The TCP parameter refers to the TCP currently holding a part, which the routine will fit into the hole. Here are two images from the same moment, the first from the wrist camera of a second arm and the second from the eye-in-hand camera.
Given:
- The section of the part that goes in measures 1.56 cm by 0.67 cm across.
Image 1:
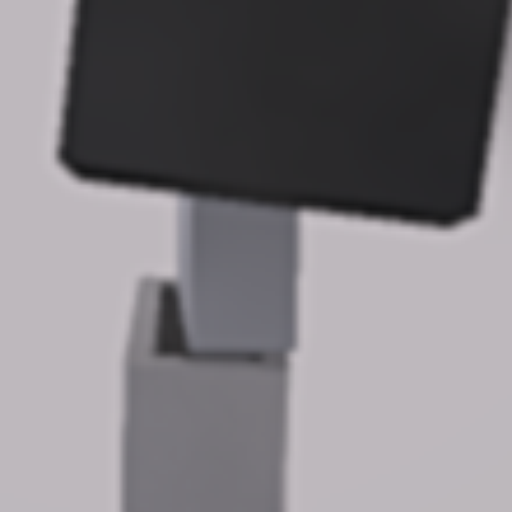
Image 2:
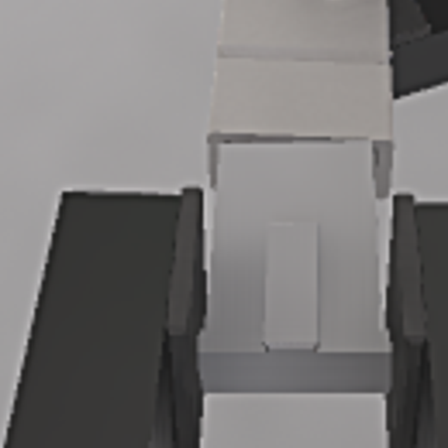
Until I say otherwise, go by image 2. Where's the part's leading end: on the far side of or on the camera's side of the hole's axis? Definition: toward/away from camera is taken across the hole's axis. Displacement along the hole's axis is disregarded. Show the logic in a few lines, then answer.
Image 2: leading end at (297,159), hole at (299,166)
Image 1: leading end at (232,313), hole at (208,318)
Let g be the gap along the axis, d the offset away from image 2's camera, and s the offset to the right in image 2
s ≈ -0.2 mm
In image 2 it looks -0.6 mm out along the axis: 0.82 g + 0.57 d = -0.6
In image 1 it looks 1.6 mm across the axis (right is positive): -1.0 d - 0.01 s = 1.6
Solving: g = 0.4 mm, d = -1.6 mm
Final answer: Camera's side
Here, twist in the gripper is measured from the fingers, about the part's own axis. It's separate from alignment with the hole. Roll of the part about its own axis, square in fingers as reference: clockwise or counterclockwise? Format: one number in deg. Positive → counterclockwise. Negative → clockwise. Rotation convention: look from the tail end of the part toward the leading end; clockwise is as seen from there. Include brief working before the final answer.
Across its leading end, its midline runs from (223,161) to (373,158)
Square in the fingers, that would run from (222,157) to (373,162)
So it's rolled about 5° counterclockwise
Final answer: 5
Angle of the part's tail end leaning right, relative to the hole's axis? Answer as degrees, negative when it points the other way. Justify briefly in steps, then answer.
Leading end at (297,159)
20 mm back along its center line: (294,355)
If it were straight, that would be at (290,353)
The difference has a component of 4.3 px right
At about 11.2 px/mm, that's 4.3 / 11.2 = 0.4 mm
Its tail end leans asin(0.4 / 20) = 1° that way, so its leading end points left
Final answer: 1
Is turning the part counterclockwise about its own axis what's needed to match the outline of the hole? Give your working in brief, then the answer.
Across its leading end, its midline runs from (223,161) to (373,158)
Matched to the hole, that would run from (222,157) to (373,162)
So it's rolled about 5° counterclockwise
Final answer: No
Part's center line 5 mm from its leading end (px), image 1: (233,240)
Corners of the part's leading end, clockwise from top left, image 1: (176,278), (269,278), (297,354), (189,355)
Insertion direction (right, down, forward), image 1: [-0.03, 0.99, 0.11]
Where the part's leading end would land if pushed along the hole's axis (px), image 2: (298,156)
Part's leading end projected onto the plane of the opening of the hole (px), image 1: (232,318)
